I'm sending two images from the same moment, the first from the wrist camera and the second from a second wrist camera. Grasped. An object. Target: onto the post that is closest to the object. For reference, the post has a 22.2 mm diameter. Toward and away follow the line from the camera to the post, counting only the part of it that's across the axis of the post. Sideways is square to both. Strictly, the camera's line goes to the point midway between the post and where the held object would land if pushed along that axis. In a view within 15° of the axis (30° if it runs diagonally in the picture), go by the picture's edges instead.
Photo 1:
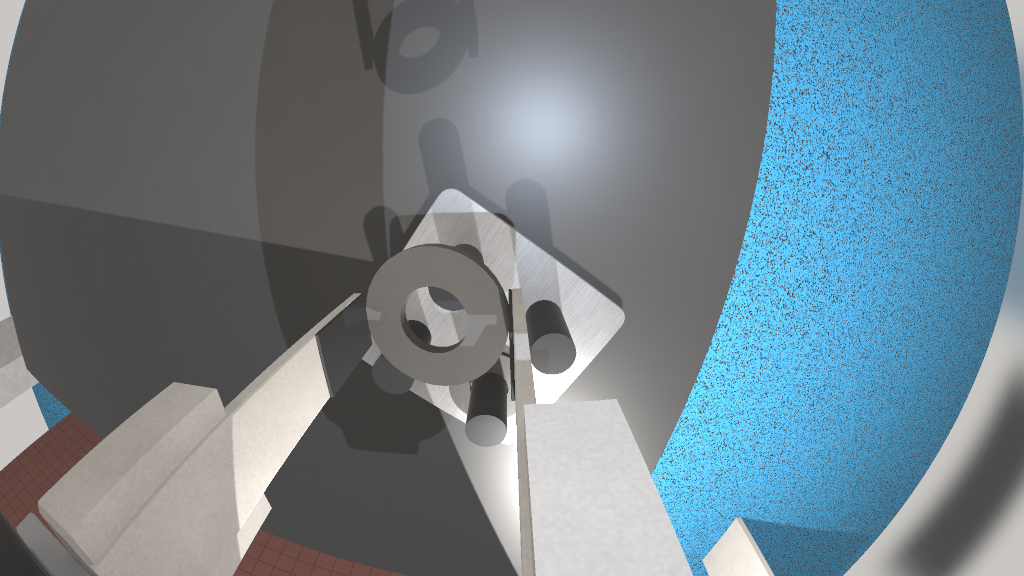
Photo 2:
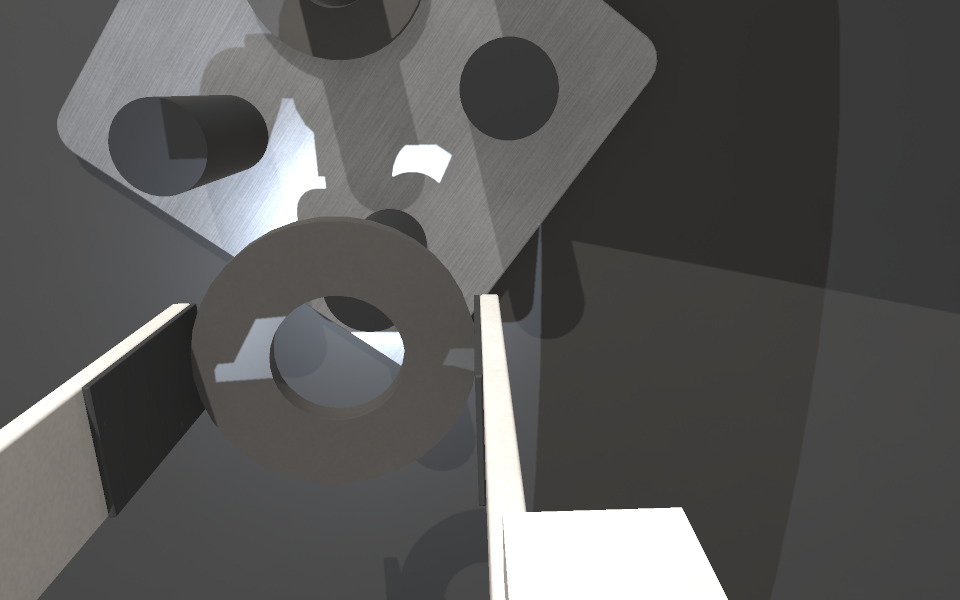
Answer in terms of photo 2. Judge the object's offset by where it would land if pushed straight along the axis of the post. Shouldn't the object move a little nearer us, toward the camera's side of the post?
Yes
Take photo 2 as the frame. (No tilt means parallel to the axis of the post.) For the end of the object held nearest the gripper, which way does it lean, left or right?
right
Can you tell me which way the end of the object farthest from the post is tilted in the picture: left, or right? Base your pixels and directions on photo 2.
Right
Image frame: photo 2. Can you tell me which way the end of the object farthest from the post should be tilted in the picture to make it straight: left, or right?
Left
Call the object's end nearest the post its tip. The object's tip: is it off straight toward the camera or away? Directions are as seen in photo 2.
Away, by 4°.
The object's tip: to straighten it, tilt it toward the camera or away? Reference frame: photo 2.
Toward, by 4°.
